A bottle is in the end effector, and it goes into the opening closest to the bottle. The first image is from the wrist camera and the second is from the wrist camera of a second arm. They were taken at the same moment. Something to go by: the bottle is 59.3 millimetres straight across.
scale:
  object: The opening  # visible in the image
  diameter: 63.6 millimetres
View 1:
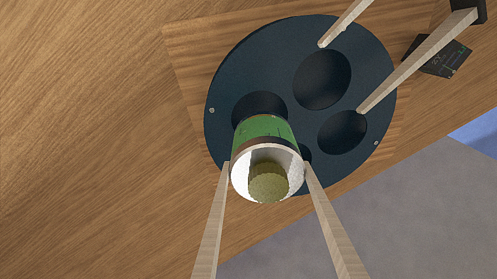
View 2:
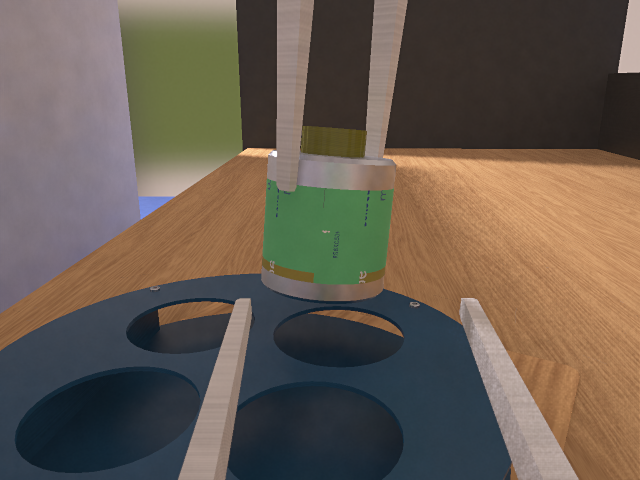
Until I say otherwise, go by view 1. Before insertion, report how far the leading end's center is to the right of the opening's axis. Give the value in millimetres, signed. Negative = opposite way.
-3.7
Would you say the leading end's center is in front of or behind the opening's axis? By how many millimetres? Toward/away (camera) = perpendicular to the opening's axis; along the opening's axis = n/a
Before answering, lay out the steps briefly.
View 1: leading end at (263, 136), opening at (259, 118)
View 2: leading end at (321, 285), opening at (338, 333)
Let g be the gap along the axis, d the offset away from view 1's camera, and s the offset to the right in view 1
s ≈ -3.7 mm
In view 1 it looks 18.7 mm out along the axis: 0.44 g + 0.9 d + 0.02 s = 18.7
In view 2 it looks 22.8 mm out along the axis: 0.89 g + 0.14 d - 0.43 s = 22.8
Solving: g = 22.3 mm, d = 10.0 mm
Answer: 10.0 mm behind
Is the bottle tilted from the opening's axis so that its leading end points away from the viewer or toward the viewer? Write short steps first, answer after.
Leading end at (263, 136)
50 mm back along its center line: (266, 167)
If it were straight, that would be at (273, 166)
The difference has a component of 2.1 px toward the viewer
At about 0.95 px/mm, that's 2.1 / 0.95 = 2.2 mm
Its back end leans asin(2.2 / 50) = 3° that way, so its leading end points away from the viewer
Answer: Away
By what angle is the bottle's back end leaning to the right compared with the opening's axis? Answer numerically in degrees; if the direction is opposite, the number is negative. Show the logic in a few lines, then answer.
Leading end at (263, 136)
50 mm back along its center line: (266, 167)
If it were straight, that would be at (273, 166)
The difference has a component of 6.9 px to the left
At about 1.22 px/mm, that's 6.9 / 1.22 = 5.7 mm
Its back end leans asin(5.7 / 50) = 7° that way, so its leading end points to the right
Answer: -7
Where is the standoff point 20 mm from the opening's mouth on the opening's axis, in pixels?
(263, 126)
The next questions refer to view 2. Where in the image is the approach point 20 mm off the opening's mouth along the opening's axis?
(338, 295)
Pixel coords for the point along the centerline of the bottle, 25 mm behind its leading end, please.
(326, 235)
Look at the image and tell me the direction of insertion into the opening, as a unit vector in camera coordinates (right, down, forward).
[0.00, 0.96, 0.29]
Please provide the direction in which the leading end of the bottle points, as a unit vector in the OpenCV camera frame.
[-0.08, 0.98, 0.20]
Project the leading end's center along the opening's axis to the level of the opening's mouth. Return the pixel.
(321, 326)
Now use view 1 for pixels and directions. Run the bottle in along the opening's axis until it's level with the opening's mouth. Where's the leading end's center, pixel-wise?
(259, 127)
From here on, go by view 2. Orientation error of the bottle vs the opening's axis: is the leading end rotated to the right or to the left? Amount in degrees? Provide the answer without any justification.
5° left
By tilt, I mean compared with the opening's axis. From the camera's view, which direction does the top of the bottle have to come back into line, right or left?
Left
